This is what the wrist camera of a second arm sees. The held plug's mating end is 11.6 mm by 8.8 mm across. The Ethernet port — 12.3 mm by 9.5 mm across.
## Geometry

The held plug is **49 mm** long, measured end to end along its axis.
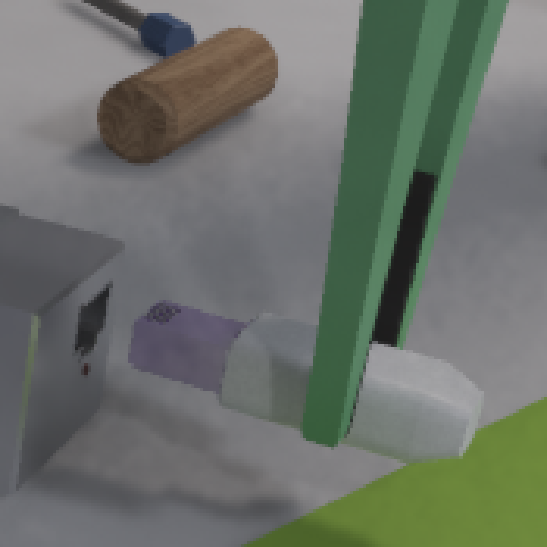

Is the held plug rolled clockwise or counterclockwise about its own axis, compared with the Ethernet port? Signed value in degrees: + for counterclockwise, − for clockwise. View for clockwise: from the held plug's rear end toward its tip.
-3

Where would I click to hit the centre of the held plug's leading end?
[143, 329]

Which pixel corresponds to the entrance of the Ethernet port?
[92, 318]

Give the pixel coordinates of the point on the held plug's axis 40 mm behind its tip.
[409, 407]

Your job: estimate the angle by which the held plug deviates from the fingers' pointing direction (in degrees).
90°

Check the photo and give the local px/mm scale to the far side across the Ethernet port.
1.9

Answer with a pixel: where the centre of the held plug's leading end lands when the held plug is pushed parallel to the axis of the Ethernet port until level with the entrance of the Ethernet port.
[91, 315]

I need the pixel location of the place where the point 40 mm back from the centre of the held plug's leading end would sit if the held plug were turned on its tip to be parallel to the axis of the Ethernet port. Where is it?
[410, 404]
